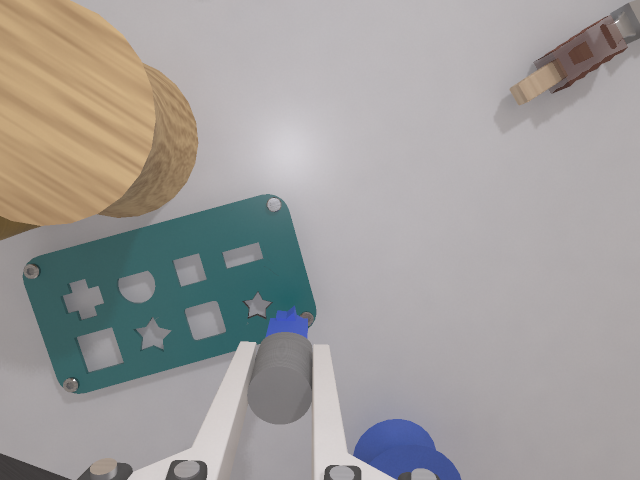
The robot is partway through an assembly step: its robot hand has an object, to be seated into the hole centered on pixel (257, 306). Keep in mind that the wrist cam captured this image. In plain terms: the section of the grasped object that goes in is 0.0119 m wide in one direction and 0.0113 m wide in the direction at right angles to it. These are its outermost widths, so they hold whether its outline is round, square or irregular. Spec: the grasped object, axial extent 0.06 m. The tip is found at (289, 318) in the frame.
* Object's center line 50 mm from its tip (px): (281, 379)
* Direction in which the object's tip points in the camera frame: [-0.01, -0.20, 0.98]
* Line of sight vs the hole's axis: 14.1°
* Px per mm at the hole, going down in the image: 2.2
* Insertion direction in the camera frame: [-0.05, -0.10, 0.99]
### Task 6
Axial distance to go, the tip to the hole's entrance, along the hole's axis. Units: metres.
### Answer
Unclear when looking along the axis: roughly 0.002 to 0.024 m. A look from the side would help.
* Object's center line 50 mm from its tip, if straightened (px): (288, 362)
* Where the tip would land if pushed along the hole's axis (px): (290, 309)
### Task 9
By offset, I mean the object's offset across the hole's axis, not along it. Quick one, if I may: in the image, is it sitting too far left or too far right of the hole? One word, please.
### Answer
right
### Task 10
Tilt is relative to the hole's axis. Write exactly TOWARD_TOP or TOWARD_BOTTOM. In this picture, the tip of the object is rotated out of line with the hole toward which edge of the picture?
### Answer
TOWARD_TOP
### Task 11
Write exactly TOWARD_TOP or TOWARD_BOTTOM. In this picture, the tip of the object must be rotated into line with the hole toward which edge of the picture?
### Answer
TOWARD_BOTTOM
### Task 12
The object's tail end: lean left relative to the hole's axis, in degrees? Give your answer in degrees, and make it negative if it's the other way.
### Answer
2.3
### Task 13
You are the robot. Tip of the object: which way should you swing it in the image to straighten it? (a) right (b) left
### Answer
b
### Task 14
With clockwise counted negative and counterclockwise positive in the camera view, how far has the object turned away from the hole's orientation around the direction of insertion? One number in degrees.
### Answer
-16.4°
